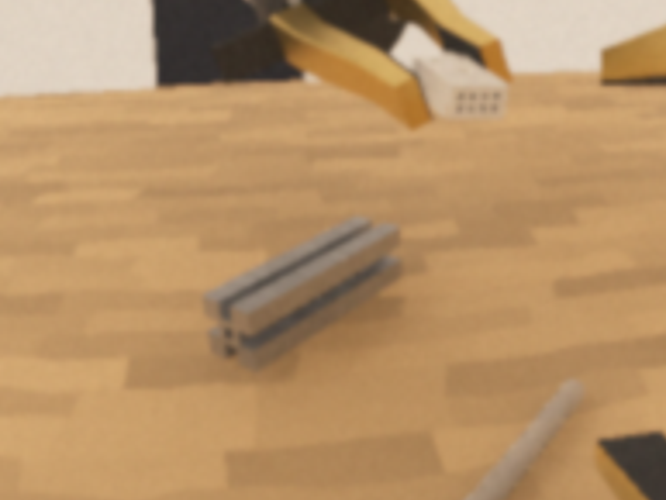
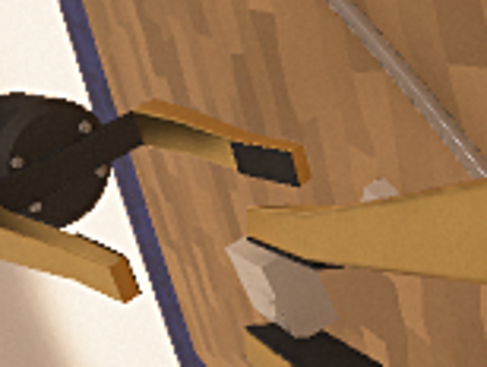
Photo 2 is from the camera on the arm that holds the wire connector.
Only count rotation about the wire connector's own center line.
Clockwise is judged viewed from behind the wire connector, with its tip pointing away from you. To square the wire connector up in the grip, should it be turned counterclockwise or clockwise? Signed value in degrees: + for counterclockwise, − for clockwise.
-26
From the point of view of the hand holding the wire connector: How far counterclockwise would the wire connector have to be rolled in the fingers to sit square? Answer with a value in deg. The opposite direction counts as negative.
-26
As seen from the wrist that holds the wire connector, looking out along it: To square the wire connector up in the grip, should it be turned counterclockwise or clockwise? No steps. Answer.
Clockwise
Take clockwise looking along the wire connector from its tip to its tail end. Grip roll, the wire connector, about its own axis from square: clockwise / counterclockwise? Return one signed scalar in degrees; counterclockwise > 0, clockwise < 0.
-26
